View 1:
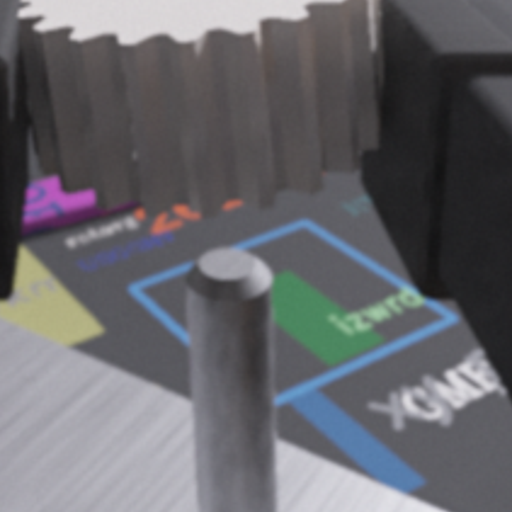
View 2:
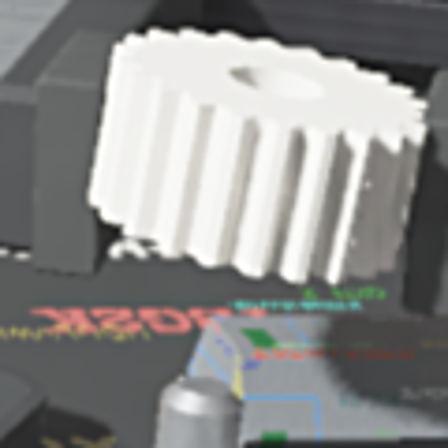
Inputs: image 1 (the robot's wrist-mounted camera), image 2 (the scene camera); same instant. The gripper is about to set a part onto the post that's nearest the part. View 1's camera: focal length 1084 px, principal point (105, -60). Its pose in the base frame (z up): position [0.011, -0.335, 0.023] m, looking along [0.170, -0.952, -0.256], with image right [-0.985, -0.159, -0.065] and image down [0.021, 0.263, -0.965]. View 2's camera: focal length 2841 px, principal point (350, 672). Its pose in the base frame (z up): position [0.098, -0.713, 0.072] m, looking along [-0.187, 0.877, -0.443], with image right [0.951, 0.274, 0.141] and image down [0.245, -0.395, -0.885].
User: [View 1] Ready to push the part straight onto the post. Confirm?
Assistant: No. Tilt the part's tail end 4 degrees right, pivoting on its lower end. Shift the part 1.4 mm right and 4.1 mm farther from the camera. Then push it straight on.
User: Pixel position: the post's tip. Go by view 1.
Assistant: (227, 263)
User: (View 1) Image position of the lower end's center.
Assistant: (207, 124)
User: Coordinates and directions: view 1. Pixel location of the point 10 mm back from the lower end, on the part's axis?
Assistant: (195, 28)
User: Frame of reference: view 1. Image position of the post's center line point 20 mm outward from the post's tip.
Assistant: (220, 85)
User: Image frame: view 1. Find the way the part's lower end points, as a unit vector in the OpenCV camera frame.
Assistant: [0.13, 0.95, 0.27]
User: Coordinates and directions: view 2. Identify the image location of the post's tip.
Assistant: (204, 386)
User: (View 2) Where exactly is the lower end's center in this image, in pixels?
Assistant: (246, 223)
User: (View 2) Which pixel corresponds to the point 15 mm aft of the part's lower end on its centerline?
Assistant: (274, 87)
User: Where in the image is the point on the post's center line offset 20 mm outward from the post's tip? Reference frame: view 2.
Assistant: (227, 209)
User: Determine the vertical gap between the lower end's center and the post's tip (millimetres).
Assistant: 17.6 mm
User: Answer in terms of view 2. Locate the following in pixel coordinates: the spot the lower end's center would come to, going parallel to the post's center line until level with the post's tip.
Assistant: (226, 376)
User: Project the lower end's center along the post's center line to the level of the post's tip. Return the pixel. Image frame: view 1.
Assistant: (214, 285)
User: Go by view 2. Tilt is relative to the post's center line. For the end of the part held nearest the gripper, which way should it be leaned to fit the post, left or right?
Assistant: left
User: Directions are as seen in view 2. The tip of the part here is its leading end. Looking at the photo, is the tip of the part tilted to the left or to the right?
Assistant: To the left.
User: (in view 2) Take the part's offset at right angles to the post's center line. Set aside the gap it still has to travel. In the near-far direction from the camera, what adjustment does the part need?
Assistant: Move it nearer the camera.
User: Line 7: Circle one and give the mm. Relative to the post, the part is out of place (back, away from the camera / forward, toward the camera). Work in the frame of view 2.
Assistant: Back, away from the camera, 3.7 mm
